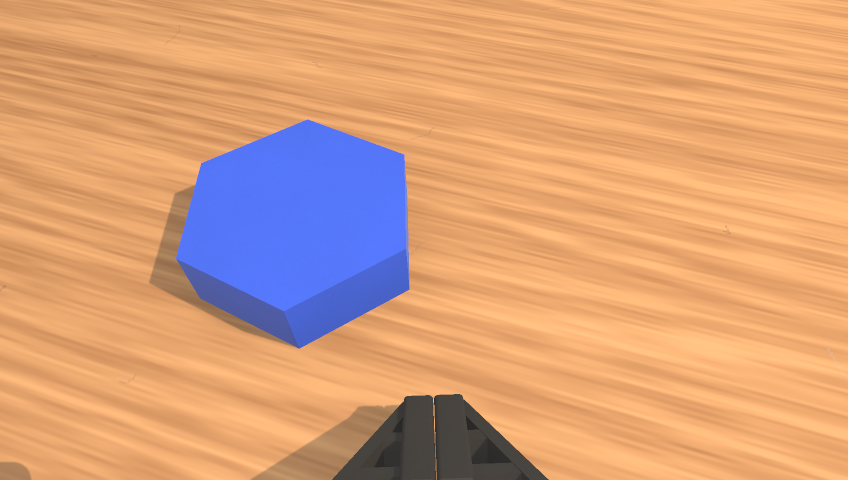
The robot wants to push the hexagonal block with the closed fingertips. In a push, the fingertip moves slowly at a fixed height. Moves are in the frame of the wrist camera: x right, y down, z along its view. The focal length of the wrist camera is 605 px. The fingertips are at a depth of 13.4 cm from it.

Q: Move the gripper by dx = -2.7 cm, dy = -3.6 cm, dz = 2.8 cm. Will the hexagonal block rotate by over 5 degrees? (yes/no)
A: no

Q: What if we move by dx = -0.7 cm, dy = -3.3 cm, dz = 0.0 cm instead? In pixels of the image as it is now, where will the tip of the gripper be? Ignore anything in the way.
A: (401, 275)
